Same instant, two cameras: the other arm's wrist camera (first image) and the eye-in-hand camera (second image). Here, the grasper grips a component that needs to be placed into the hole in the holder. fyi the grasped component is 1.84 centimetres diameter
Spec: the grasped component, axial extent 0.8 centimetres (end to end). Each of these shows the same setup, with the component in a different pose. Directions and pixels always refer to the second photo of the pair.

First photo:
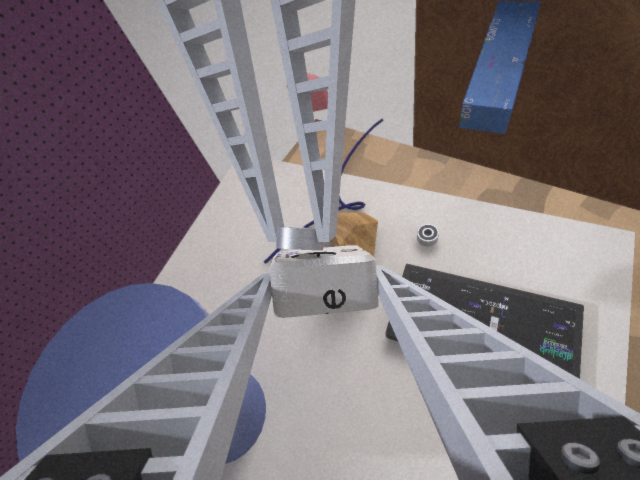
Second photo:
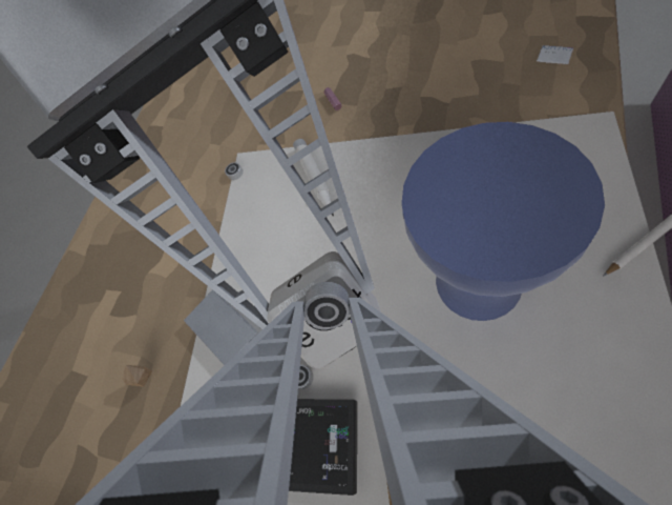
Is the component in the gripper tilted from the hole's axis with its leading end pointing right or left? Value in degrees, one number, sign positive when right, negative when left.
3.9
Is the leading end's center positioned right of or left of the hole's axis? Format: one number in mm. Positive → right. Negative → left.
1.3
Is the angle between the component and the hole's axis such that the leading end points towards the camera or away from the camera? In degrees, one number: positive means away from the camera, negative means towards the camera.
-8.9
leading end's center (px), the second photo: [326, 299]
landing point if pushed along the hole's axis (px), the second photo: [326, 295]
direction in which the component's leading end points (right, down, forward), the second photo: [-0.01, -0.54, 0.84]

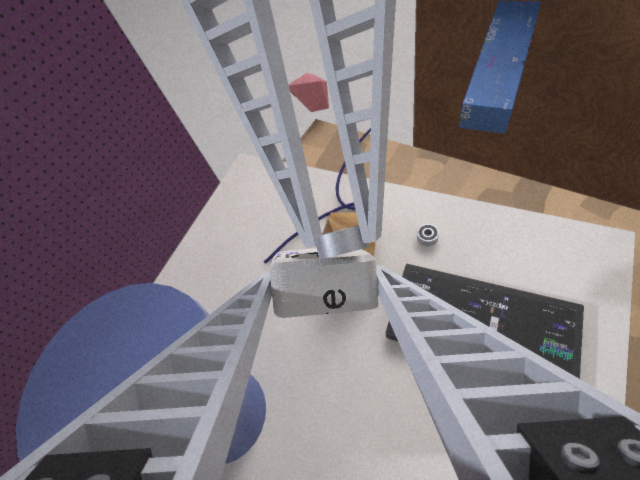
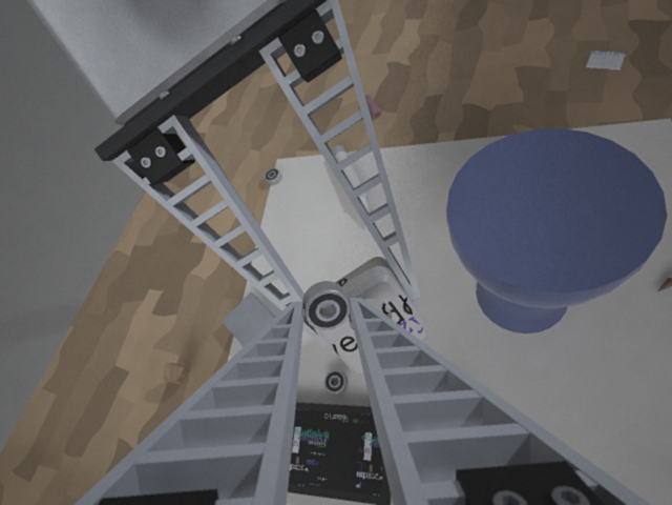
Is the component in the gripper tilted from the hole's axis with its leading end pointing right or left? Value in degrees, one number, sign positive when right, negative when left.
-11.5
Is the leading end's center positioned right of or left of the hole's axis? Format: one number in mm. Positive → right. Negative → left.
-18.9
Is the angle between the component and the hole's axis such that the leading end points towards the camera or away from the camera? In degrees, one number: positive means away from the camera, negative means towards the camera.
-1.3
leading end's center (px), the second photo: [324, 300]
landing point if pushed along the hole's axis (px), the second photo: [324, 297]
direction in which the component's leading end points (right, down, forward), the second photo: [-0.19, -0.39, 0.90]
